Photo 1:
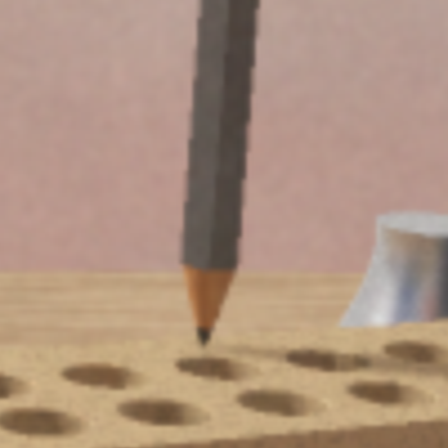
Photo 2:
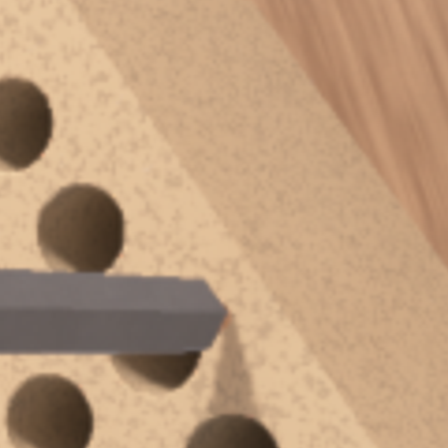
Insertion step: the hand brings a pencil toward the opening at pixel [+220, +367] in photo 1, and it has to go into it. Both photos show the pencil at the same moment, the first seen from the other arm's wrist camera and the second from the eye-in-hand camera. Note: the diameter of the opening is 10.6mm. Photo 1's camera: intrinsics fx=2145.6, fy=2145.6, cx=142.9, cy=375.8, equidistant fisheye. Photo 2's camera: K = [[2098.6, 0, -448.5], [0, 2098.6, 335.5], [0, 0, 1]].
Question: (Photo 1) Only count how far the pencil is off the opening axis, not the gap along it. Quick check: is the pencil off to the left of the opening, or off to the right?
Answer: It's off to the left.
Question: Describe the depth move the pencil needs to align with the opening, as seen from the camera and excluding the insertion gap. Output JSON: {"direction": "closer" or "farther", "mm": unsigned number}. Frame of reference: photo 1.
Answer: {"direction": "closer", "mm": 9}
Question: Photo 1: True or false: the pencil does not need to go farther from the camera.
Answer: True
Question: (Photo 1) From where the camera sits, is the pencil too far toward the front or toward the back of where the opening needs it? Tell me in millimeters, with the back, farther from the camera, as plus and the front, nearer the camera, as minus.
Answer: +9 mm
